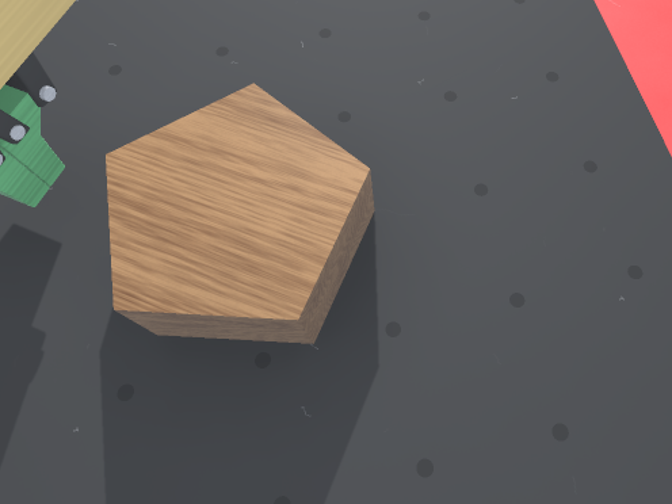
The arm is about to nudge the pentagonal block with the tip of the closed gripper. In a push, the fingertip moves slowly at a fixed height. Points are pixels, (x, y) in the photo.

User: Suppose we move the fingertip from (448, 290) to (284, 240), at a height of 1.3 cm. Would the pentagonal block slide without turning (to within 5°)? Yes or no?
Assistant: Yes
